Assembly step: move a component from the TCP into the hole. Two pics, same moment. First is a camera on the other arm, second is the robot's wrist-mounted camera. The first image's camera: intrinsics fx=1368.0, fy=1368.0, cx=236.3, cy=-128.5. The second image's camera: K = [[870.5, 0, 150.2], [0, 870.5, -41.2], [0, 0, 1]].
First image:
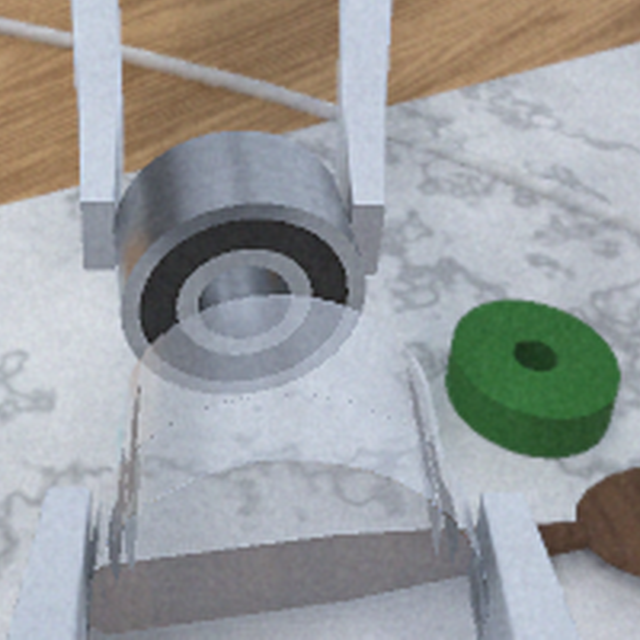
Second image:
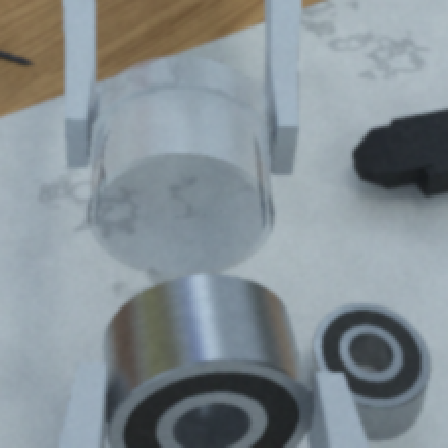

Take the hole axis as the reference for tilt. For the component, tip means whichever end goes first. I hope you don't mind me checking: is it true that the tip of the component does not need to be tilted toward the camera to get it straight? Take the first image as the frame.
No
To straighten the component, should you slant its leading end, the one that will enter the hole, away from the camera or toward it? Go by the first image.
toward
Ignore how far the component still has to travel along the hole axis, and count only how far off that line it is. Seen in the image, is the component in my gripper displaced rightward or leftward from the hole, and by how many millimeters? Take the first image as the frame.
Leftward, 3.0 mm
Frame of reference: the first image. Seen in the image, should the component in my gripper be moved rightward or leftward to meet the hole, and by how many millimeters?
Rightward, 3.0 mm
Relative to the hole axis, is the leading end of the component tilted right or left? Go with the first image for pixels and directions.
Right
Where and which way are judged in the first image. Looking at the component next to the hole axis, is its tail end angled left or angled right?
Left
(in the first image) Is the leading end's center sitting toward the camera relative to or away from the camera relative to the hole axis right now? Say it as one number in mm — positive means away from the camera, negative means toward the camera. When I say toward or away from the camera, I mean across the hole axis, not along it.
2.0
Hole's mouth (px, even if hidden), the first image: [276, 423]
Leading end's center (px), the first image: [244, 302]
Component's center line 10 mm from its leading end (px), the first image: [233, 248]
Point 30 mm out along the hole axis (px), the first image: [266, 250]
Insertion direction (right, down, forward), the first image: [0.01, 0.37, -0.93]
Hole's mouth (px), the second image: [180, 218]
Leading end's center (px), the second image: [197, 339]
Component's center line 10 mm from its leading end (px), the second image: [206, 396]
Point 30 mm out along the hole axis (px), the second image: [179, 375]
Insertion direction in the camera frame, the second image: [0.03, -0.56, 0.83]
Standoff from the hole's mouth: 22.5 mm
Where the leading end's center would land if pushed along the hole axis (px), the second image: [195, 227]
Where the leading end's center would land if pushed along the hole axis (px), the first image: [248, 438]
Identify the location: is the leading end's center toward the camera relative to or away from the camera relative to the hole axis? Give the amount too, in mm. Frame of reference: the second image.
Away, 2.3 mm
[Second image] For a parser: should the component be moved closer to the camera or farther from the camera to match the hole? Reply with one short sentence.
It should be moved closer to the camera.
